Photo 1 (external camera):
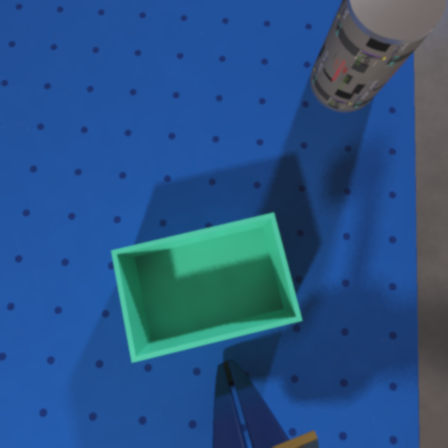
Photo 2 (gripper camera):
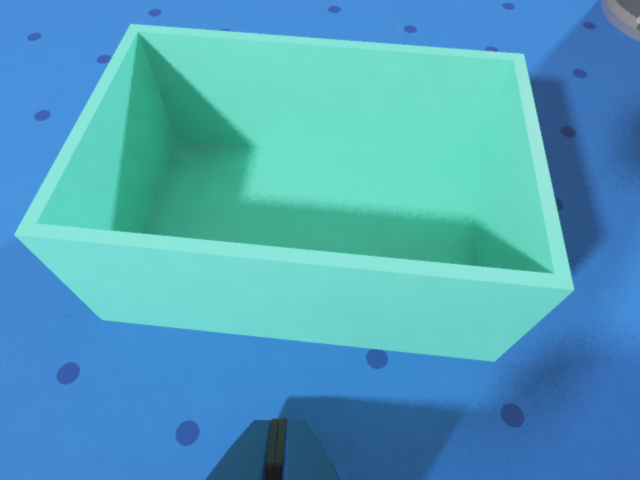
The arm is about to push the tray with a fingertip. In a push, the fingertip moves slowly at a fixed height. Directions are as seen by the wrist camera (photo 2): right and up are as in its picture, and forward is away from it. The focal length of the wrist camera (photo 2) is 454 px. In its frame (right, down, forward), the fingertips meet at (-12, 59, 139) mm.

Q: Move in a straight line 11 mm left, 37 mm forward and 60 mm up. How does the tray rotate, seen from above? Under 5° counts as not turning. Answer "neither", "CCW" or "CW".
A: CW
